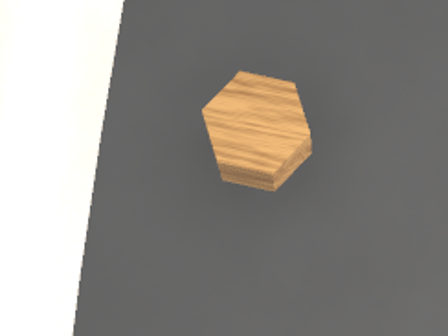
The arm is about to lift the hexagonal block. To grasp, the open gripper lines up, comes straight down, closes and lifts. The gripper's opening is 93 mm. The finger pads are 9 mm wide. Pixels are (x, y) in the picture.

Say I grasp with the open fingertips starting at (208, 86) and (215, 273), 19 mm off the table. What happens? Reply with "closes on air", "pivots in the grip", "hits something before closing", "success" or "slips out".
slips out
